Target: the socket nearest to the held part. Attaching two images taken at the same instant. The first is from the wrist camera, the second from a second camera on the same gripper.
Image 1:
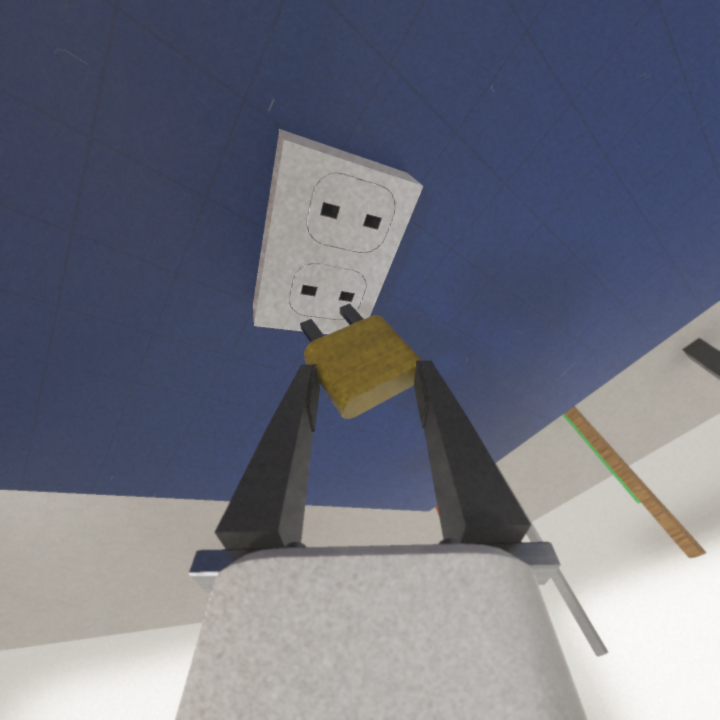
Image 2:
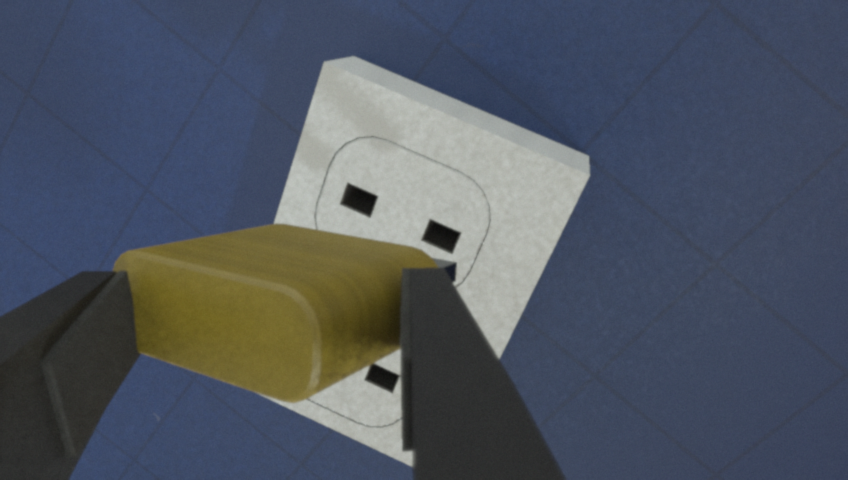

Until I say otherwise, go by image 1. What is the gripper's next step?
Swing the held part's back end 16° to the left and 10° toward the viewer, pivoting on its leading end. Twist it 21° clockwise, as seen from its back end. Shift the held part 4.9 mm to the right and 3.2 mm away from the viewer. Then push it straight in.
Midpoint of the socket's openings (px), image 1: (328, 293)
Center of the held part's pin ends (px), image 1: (325, 315)
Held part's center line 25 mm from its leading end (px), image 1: (350, 347)
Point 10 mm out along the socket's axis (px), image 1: (331, 303)
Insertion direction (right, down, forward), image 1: [-0.25, -0.67, 0.70]
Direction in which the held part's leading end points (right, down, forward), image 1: [-0.53, -0.67, 0.52]
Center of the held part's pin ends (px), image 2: (398, 260)
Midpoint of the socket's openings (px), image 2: (399, 218)
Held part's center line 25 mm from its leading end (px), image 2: (325, 283)
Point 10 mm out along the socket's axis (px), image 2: (389, 230)
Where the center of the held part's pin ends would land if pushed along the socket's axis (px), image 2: (421, 229)
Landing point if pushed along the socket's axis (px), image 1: (318, 291)
